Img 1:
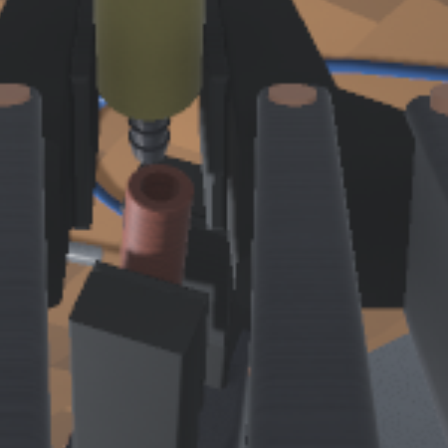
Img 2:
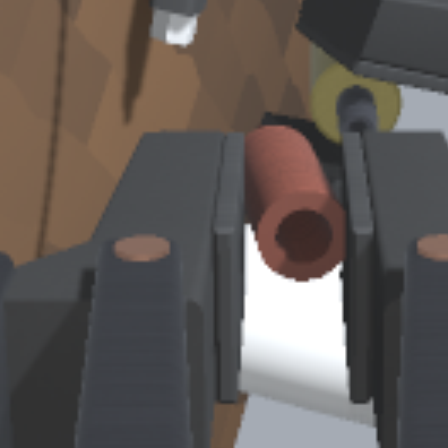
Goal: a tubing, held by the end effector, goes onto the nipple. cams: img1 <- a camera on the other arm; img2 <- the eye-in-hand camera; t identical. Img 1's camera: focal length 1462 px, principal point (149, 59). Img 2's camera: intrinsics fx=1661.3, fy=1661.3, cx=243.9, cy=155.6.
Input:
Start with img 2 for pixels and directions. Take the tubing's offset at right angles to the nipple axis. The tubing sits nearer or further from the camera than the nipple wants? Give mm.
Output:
Nearer, 2.2 mm.

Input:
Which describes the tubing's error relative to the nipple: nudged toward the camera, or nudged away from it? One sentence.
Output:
It's nudged toward the camera.

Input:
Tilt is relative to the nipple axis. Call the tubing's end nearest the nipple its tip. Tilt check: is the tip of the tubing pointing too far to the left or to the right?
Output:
left

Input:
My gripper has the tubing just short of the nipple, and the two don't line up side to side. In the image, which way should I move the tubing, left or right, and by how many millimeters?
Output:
Right, 10.3 mm

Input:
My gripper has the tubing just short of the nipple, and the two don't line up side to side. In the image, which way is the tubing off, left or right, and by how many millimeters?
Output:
Left, 10.3 mm
